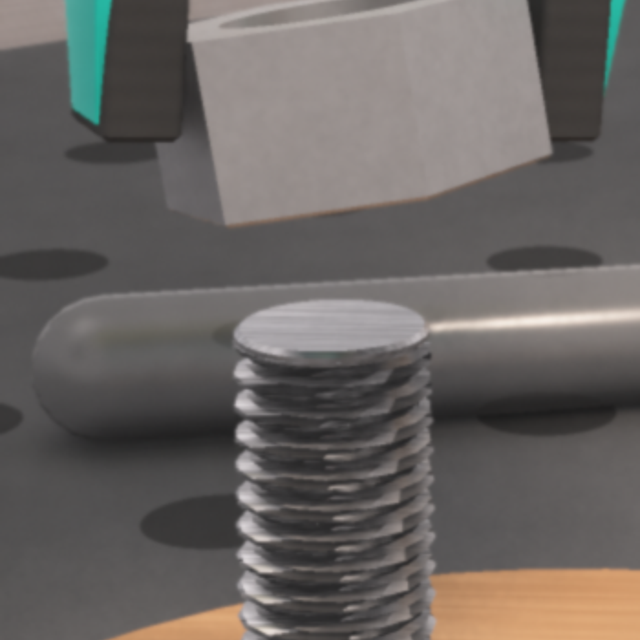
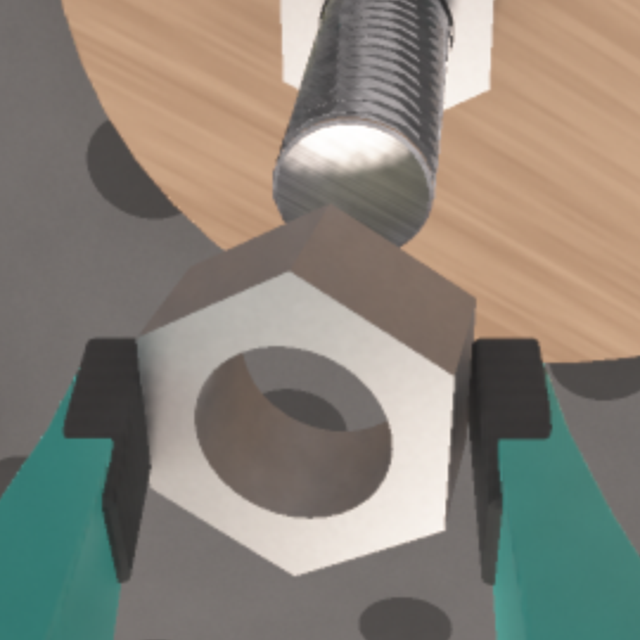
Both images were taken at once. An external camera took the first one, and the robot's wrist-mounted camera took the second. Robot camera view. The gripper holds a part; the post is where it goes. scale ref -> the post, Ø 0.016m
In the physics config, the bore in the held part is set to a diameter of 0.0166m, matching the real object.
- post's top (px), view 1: [332, 324]
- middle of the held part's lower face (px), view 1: [360, 184]
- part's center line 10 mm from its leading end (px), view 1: [337, 55]
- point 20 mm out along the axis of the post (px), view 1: [328, 79]
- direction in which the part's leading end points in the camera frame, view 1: [0.14, 0.98, 0.15]
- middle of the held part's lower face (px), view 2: [330, 353]
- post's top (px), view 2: [352, 193]
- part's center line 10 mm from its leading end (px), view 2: [302, 412]
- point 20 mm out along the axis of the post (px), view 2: [326, 319]
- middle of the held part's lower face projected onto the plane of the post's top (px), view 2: [346, 268]
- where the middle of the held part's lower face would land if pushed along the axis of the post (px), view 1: [363, 355]
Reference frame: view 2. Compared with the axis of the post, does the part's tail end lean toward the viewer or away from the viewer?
toward
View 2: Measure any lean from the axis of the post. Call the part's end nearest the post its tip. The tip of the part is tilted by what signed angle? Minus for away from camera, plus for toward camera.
-7°
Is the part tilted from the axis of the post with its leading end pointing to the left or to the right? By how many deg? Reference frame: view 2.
right, 8°
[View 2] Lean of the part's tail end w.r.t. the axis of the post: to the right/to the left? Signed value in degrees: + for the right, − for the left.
-8
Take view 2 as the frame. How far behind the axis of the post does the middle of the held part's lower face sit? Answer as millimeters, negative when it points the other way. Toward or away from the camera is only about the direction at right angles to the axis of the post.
8.7
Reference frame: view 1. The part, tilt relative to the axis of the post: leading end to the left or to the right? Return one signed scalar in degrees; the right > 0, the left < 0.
9
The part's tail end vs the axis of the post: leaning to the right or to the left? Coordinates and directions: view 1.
left
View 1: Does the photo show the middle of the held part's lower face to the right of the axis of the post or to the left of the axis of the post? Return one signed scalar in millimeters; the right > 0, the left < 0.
2.3
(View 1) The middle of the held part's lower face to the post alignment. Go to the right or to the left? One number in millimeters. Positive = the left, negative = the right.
2.3
